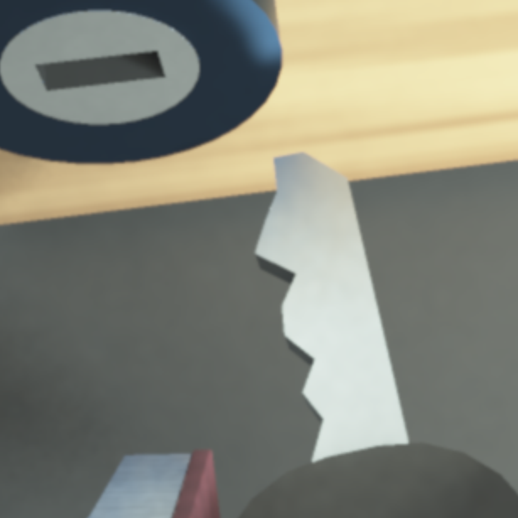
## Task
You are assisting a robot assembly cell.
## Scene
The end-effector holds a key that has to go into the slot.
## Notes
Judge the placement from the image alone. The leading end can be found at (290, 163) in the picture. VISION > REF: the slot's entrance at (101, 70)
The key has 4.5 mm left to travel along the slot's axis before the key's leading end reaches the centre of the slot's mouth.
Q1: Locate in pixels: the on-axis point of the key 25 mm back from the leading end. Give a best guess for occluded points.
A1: (354, 459)
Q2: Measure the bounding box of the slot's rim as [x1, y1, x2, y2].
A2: [34, 49, 165, 91]
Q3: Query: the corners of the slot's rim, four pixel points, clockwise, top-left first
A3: (34, 64), (157, 49), (165, 77), (46, 91)
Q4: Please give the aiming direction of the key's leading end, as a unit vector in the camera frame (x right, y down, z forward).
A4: [-0.23, -0.92, 0.31]
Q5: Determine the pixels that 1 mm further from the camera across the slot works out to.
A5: 8.1
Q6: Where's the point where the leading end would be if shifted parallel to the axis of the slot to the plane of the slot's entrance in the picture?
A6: (283, 113)
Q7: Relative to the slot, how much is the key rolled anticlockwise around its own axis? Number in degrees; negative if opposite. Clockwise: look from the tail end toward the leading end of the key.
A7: 2
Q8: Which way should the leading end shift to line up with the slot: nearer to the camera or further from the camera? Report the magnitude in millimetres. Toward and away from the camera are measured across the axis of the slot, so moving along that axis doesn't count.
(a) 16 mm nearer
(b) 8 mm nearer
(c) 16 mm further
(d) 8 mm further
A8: b
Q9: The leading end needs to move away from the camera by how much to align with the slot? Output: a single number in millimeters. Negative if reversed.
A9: -8
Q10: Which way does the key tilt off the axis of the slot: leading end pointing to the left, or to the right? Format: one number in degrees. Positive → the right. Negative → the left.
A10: -4
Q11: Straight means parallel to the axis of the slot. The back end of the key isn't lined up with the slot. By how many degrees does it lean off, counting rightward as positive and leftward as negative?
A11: +4°
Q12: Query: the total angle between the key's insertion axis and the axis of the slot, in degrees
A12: 4 degrees
